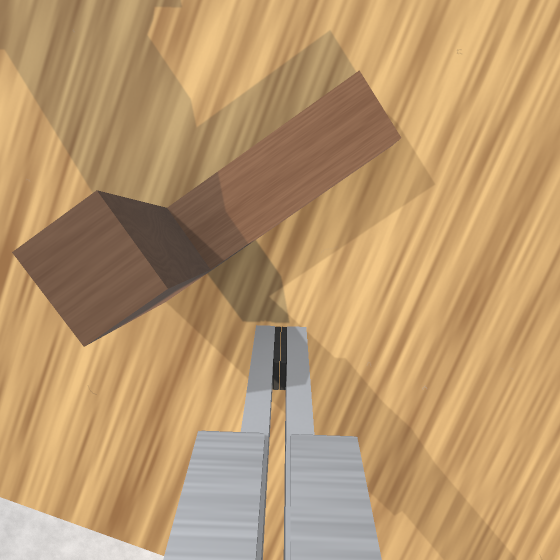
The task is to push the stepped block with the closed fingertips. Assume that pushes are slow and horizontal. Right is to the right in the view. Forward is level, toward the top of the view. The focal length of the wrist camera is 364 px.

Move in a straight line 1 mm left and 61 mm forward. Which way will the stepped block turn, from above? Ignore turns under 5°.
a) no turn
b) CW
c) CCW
c

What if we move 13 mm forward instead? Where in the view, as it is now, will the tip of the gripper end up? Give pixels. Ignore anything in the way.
(280, 308)

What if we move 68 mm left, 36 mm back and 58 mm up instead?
(19, 536)
